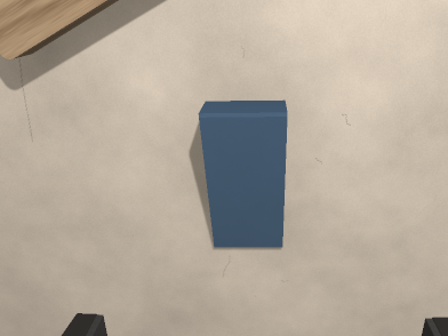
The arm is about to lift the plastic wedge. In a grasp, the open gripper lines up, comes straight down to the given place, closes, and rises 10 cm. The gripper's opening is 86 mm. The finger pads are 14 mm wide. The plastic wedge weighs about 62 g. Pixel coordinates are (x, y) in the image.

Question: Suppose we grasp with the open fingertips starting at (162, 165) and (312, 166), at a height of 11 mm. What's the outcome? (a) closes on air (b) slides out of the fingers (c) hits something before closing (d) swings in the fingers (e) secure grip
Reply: e
